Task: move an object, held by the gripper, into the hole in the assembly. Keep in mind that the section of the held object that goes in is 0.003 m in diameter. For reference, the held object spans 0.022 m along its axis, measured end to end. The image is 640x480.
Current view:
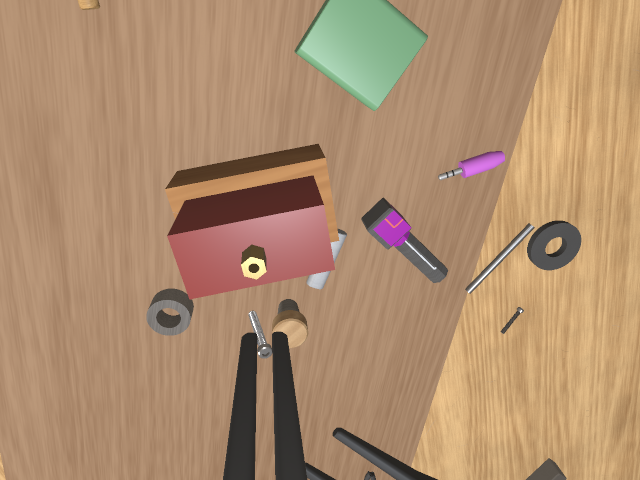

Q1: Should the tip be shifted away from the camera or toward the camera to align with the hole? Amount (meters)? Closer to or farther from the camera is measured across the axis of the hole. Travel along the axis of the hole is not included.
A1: 0.0071 m toward
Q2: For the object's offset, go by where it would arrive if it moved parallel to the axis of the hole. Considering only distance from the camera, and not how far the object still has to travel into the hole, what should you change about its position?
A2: Move it closer to the camera
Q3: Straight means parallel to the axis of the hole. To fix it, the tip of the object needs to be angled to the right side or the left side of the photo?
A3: It needs to be angled to the right side.
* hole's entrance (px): (253, 268)
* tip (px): (252, 313)
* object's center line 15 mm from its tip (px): (261, 339)
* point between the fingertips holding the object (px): (264, 336)
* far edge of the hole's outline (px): (253, 273)
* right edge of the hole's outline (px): (259, 268)
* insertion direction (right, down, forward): [-0.11, -0.41, 0.90]
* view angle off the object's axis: 37 degrees
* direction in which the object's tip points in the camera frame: [-0.32, -0.42, 0.85]
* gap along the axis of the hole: 0.0215 m
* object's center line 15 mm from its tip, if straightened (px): (251, 339)
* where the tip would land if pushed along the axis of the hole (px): (253, 283)
